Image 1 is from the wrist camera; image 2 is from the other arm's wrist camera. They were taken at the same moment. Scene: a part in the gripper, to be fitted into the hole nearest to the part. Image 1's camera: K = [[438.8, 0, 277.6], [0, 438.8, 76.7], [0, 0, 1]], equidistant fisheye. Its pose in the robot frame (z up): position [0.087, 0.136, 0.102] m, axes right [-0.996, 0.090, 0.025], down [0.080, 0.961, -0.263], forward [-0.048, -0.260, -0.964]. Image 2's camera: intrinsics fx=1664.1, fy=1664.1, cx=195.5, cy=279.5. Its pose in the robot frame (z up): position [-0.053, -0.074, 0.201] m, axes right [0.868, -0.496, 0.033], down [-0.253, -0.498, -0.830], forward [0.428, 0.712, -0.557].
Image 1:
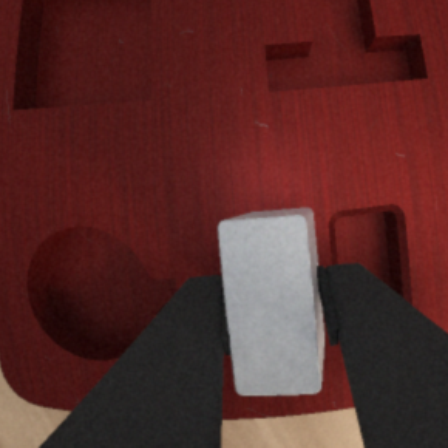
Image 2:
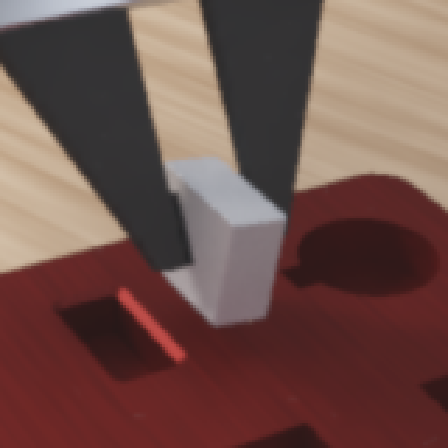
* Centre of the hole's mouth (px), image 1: [372, 279]
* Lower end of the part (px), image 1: [286, 279]
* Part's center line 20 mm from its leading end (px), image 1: [270, 309]
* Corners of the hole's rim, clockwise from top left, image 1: [335, 218], [397, 210], [407, 335], [346, 345]
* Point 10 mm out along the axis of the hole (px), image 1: [385, 289]
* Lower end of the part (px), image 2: [206, 287]
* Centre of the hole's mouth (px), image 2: [117, 331]
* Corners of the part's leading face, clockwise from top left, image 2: [147, 258], [199, 251], [267, 317], [214, 326]
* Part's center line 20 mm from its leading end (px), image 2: [223, 195]
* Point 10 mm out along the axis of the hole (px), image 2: [117, 288]
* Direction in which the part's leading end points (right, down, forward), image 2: [-0.16, 0.86, 0.49]
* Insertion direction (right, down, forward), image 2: [-0.03, 0.83, 0.56]
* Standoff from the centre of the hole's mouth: 7 mm
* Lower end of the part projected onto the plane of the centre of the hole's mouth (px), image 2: [205, 317]
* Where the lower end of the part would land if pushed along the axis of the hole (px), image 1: [284, 272]
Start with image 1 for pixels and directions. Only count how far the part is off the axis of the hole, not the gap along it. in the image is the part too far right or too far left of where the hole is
too far left
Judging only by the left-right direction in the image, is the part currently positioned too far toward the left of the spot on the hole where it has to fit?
Yes
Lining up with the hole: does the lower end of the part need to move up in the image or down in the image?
Down
